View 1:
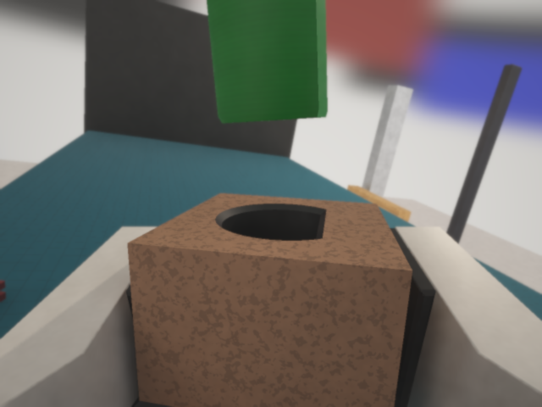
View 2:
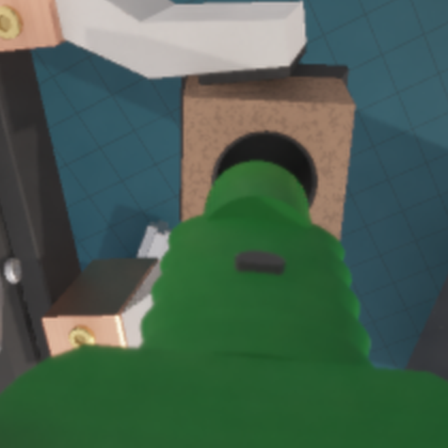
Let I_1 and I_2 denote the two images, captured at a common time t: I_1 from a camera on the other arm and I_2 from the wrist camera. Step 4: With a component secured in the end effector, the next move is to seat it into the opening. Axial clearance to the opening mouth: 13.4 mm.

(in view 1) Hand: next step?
Tilt the component's rear end 5 deg to the right, pivoting on its tip. Twist it 2 deg anticlockwise, as seen from its rear end. Shift the component 1.8 mm further from the camera. Then push it straight in.
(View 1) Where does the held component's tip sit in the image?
(286, 119)
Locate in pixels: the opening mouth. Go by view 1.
(283, 218)
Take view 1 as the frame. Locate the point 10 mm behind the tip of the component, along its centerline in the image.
(281, 32)
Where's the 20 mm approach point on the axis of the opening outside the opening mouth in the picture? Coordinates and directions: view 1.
(289, 66)
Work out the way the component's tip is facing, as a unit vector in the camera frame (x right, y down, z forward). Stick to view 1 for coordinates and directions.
[0.06, 0.97, 0.25]
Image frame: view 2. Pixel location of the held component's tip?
(256, 211)
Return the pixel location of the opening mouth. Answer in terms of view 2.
(264, 183)
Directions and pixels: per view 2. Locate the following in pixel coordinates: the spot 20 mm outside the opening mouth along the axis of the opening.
(269, 226)
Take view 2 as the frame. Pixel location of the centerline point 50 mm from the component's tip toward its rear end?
(254, 339)
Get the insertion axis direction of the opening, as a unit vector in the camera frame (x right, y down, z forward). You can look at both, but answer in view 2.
[-0.01, -0.50, 0.86]
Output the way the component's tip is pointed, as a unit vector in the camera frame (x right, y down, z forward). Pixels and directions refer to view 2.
[0.02, -0.43, 0.90]
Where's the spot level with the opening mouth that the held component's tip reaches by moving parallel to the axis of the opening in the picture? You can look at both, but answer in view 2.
(254, 184)
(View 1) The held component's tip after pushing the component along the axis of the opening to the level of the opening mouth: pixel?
(282, 221)
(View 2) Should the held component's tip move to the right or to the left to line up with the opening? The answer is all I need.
right
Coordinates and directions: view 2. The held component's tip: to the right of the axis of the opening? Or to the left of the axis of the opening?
left
